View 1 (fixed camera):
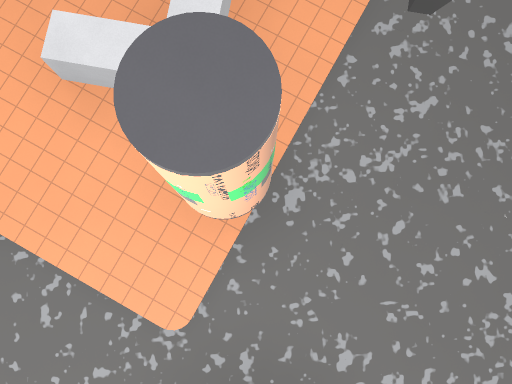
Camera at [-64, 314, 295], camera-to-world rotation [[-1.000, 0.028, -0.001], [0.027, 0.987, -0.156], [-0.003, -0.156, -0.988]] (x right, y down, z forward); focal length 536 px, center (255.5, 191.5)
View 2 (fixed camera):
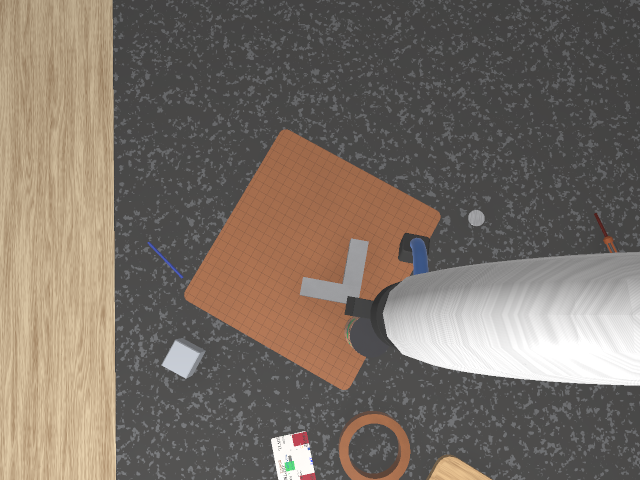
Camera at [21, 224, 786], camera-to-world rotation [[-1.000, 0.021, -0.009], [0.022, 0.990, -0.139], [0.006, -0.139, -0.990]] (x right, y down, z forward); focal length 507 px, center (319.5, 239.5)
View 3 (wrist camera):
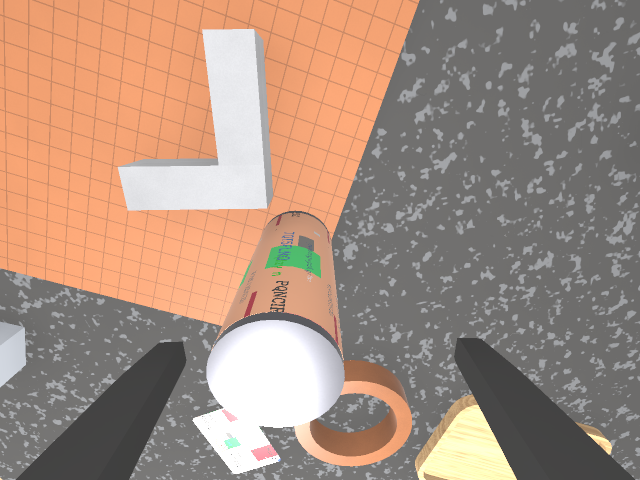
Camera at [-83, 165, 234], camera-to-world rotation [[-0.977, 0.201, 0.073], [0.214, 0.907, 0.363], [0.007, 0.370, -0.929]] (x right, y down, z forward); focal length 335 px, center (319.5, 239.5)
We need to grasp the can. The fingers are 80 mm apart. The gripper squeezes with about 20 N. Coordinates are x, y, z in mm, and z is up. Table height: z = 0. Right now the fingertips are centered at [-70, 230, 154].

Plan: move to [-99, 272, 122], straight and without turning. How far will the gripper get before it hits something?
About 38 mm

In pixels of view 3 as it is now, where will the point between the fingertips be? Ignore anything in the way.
[409, 363]

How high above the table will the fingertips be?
122 mm
